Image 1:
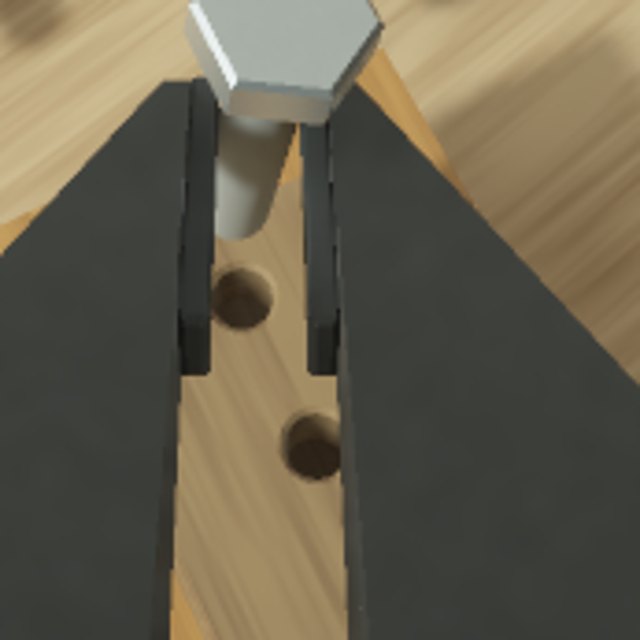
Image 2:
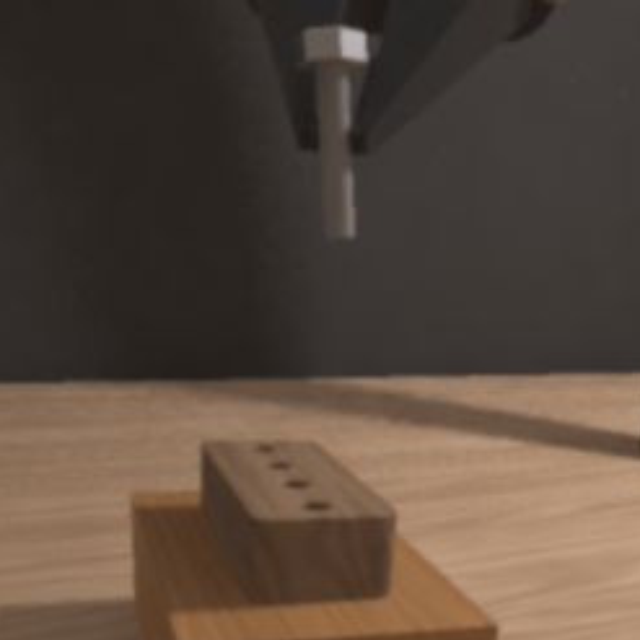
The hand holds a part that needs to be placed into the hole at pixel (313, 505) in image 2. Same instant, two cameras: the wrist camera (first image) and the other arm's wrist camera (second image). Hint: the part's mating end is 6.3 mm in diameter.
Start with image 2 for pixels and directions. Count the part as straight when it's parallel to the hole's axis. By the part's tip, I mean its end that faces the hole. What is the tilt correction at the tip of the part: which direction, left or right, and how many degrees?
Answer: Left, 7°

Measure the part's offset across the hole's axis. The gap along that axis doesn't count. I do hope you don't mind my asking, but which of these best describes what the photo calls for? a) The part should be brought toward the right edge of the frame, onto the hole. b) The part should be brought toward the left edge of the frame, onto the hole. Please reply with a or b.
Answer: b

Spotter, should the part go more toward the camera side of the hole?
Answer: Yes

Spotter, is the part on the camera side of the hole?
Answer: No

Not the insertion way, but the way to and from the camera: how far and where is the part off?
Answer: 11.3 mm too far from the camera
